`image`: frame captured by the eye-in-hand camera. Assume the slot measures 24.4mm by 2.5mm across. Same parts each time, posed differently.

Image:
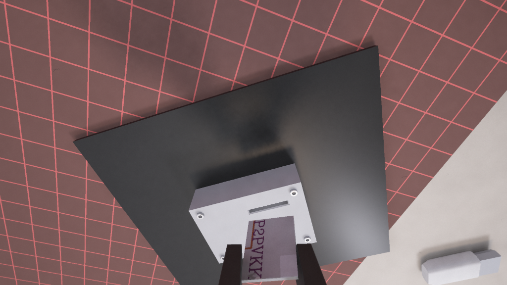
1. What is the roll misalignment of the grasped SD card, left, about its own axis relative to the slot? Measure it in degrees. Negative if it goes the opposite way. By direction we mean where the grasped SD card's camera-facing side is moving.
-2

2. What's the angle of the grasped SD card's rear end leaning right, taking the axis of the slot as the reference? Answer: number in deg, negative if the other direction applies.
-6

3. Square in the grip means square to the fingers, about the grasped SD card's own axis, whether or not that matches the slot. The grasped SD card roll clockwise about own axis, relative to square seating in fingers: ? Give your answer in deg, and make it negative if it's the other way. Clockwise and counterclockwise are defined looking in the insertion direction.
-15

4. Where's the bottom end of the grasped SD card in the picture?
(271,219)

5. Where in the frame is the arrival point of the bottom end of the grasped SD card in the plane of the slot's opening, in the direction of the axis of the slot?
(268,199)

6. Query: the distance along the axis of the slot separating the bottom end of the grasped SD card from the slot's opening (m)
0.0159 m

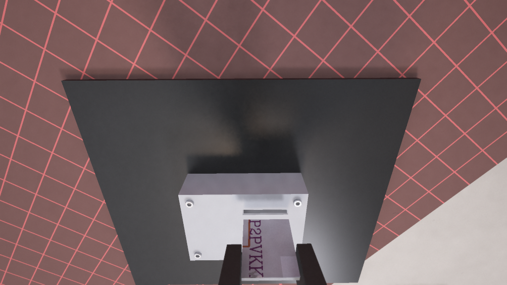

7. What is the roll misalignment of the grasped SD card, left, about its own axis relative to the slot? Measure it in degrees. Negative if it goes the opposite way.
0

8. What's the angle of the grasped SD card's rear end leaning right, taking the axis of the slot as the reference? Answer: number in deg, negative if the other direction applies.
0

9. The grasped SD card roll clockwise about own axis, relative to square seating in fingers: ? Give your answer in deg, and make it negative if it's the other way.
0

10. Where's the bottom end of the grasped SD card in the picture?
(266,220)

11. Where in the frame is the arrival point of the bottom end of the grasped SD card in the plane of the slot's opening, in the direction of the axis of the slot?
(265,212)

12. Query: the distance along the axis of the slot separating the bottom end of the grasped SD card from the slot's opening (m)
0.0063 m

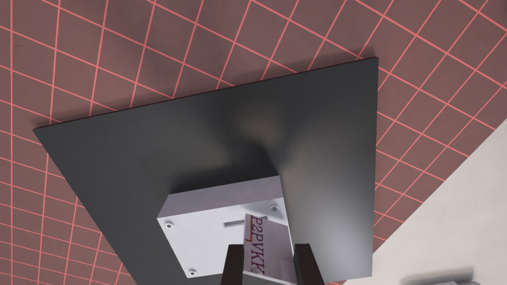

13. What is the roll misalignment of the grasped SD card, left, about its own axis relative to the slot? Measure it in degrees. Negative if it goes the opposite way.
-33

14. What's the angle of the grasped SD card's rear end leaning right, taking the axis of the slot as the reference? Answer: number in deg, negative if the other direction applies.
0

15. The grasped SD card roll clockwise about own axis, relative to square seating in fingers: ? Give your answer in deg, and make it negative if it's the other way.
22

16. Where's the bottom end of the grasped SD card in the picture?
(266,220)

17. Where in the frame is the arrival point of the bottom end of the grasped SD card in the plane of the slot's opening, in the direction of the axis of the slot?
(266,217)

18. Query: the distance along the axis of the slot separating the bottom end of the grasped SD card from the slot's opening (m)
0.0025 m

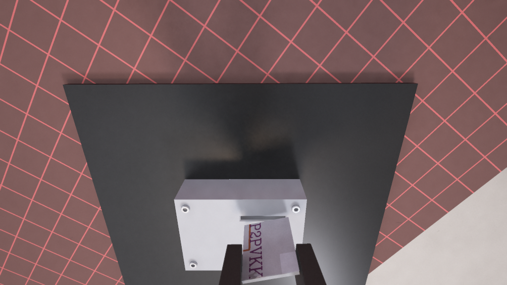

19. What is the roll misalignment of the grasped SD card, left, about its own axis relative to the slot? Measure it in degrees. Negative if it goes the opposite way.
13

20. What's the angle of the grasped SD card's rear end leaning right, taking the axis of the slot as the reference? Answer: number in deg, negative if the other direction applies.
0

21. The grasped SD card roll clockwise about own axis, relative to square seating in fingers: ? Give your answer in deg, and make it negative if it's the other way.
-13

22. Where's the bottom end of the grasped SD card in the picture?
(266,222)

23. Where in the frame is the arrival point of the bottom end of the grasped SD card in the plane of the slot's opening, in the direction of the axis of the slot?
(266,219)

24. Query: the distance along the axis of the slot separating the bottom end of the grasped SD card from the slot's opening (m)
0.0021 m

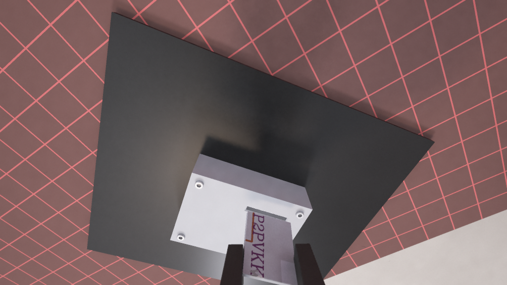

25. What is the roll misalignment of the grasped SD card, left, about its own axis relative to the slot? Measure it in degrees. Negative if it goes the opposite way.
2

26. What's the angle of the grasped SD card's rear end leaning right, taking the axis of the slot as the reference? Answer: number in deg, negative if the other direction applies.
-4

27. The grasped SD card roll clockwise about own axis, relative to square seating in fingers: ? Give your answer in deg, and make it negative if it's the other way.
20

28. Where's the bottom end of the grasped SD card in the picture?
(268,217)

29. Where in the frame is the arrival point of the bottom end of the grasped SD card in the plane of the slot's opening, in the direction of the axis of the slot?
(267,207)

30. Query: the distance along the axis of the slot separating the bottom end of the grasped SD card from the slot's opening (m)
0.0077 m

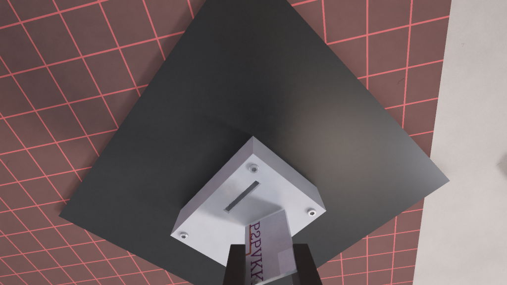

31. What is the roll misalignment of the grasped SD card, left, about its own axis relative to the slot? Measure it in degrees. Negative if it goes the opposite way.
-17

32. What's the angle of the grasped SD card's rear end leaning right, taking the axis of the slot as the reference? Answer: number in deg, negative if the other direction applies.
1

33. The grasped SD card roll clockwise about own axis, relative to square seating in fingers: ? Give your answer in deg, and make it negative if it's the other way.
-31

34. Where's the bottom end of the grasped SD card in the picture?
(265,219)

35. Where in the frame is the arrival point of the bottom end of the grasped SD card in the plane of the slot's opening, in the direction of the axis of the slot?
(265,217)

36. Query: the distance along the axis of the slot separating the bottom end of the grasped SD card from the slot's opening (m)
0.0011 m
